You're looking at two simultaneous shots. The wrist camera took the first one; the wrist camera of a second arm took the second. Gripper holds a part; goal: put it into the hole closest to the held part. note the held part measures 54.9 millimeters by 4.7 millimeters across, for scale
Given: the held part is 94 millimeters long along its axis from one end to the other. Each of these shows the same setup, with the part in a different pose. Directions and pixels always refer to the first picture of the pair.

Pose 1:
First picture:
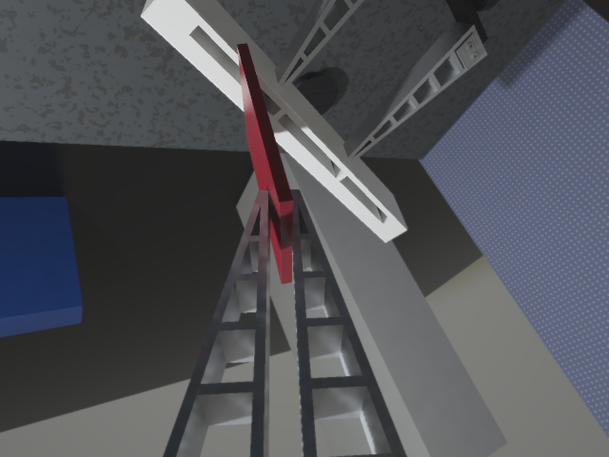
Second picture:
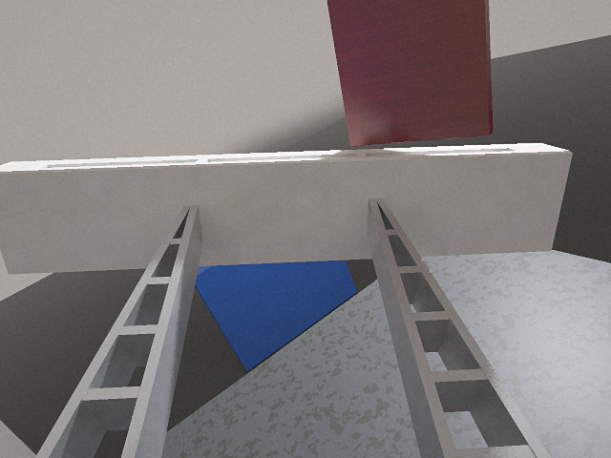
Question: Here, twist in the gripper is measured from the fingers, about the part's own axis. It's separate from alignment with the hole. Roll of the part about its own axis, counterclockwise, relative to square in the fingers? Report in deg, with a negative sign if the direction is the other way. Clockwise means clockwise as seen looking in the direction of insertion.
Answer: -1
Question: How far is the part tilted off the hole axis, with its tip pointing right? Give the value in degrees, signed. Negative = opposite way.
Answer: -6
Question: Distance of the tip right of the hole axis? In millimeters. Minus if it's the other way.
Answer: 3.2
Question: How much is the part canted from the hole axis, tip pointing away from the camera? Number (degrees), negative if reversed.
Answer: -8
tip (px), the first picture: (246, 96)
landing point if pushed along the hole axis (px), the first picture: (246, 92)
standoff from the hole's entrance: 4.2 mm

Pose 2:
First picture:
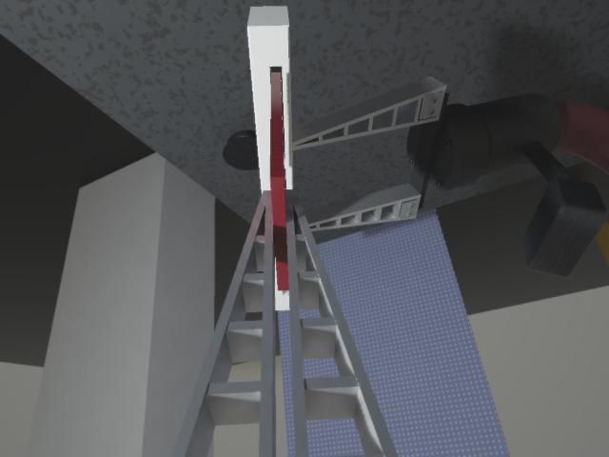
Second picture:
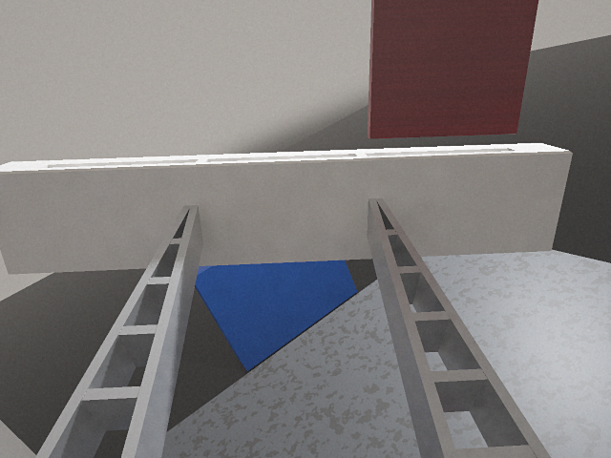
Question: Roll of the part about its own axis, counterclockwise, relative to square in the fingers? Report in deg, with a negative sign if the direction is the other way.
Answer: 0
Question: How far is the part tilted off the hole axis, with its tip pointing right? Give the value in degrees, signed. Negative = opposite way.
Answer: 0
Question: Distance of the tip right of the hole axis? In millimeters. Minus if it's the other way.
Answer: 0.0
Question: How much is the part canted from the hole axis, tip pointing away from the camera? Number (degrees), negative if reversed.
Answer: 0
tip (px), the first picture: (278, 124)
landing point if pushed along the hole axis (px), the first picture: (278, 119)
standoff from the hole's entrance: 6.2 mm

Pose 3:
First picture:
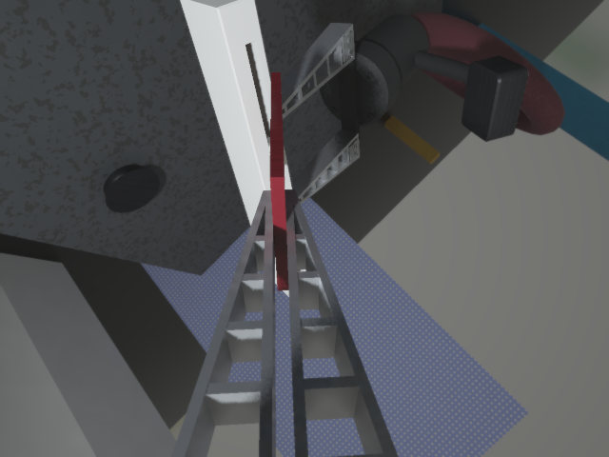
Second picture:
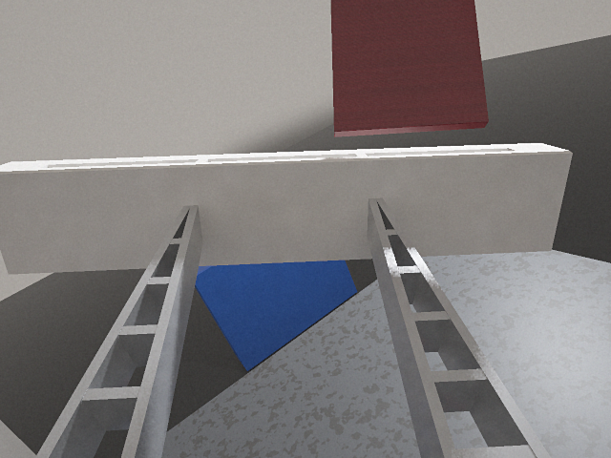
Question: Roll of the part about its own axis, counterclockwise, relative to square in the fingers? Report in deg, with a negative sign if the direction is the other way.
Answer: 0
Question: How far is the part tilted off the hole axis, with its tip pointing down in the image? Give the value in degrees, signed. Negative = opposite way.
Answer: -22
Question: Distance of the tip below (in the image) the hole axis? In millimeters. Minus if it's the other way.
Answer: 8.2
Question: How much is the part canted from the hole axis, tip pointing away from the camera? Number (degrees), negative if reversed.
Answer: 27
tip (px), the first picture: (278, 124)
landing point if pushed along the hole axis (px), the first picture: (269, 119)
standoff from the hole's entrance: 8.8 mm

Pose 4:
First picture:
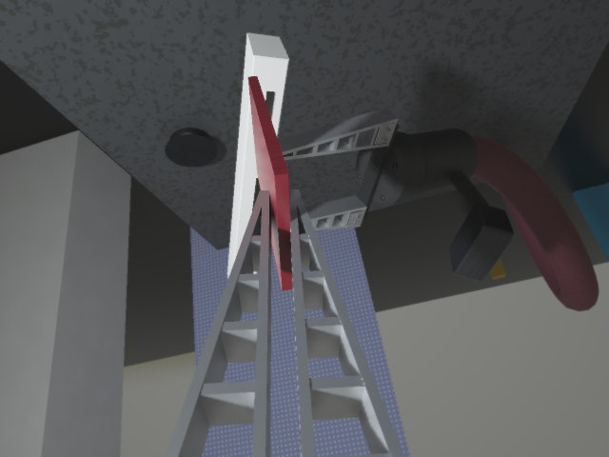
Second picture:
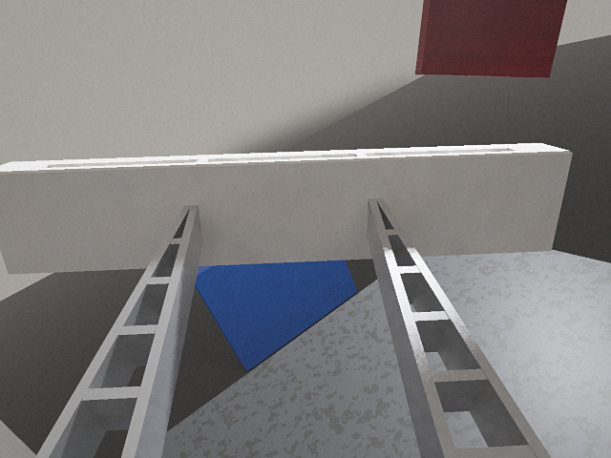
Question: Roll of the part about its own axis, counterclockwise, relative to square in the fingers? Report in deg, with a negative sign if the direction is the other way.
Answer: 0
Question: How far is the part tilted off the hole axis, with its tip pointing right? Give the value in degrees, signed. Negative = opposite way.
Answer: -1
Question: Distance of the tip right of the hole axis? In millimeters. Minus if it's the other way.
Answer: -4.2
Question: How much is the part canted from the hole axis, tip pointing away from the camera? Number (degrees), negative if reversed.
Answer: 3
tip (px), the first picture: (257, 128)
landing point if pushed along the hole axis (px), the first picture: (252, 106)
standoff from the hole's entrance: 26.2 mm

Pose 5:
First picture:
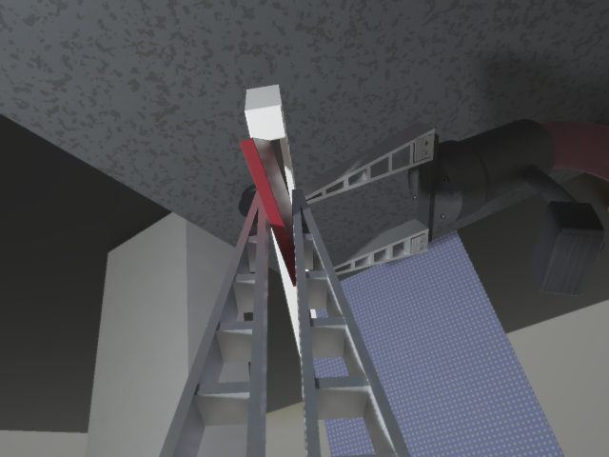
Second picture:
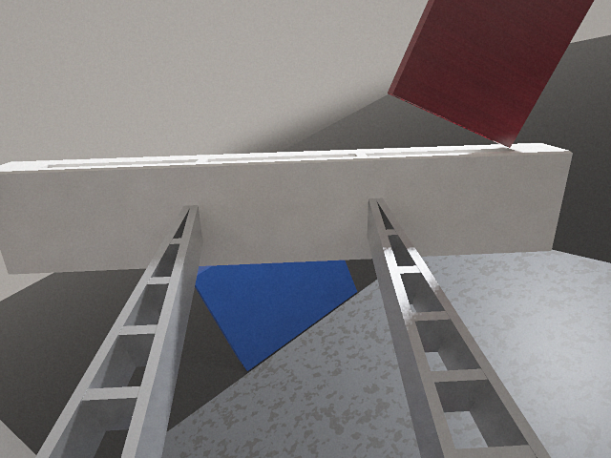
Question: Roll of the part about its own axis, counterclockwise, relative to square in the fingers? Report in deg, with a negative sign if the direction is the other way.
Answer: 17
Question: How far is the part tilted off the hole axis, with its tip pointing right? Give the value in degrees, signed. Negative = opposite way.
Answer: 2
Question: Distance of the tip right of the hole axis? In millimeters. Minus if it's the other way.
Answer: -0.5
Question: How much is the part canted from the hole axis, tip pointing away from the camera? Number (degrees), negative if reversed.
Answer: 23
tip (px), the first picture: (281, 187)
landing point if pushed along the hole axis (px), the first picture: (280, 178)
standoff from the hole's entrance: 10.9 mm

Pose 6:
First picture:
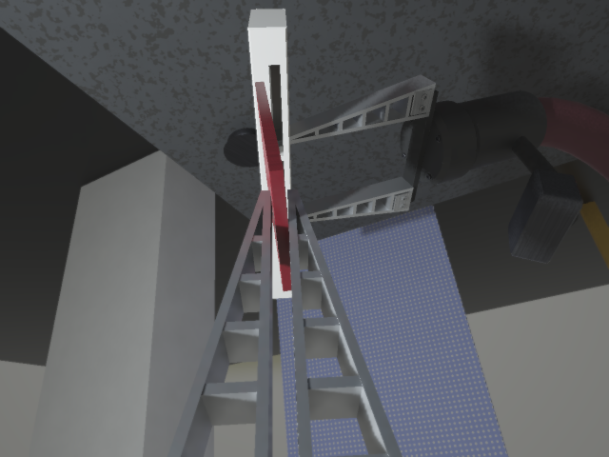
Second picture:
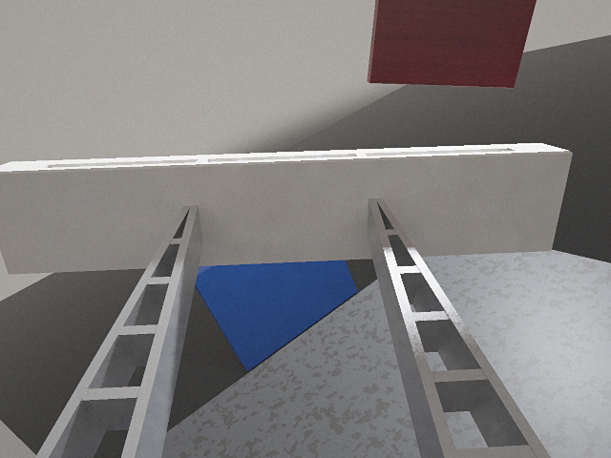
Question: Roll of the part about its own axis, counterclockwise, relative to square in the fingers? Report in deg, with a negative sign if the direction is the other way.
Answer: 2
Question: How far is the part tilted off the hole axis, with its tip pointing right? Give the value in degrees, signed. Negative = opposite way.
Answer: -5
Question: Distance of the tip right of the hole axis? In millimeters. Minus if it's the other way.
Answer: -6.4
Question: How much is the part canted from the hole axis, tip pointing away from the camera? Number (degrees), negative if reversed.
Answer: 4
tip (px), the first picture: (265, 133)
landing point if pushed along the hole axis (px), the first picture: (265, 114)
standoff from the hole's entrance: 23.7 mm
